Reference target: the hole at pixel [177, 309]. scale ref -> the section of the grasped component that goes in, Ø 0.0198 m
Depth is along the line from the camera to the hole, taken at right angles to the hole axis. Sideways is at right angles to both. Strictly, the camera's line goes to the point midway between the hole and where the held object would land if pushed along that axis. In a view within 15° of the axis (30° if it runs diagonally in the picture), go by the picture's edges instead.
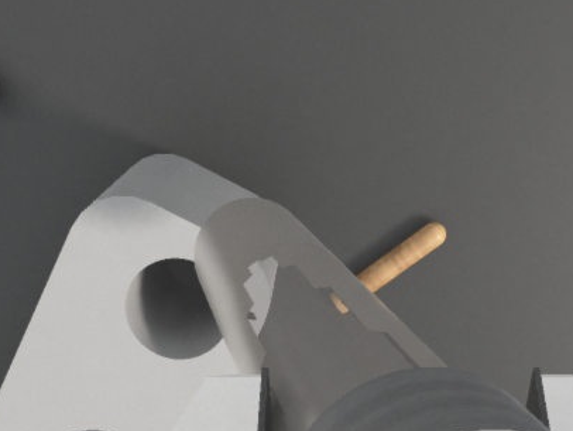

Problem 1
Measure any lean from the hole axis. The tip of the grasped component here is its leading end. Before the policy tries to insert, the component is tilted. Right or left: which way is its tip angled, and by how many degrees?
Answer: Left, 10 degrees
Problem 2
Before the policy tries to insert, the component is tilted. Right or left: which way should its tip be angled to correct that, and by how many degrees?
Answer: Right, 10 degrees
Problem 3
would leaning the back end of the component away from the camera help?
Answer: yes
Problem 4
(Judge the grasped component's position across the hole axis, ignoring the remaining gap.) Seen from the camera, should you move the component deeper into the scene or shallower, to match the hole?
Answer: Deeper
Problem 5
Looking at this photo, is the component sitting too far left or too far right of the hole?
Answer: It's sitting too far right.
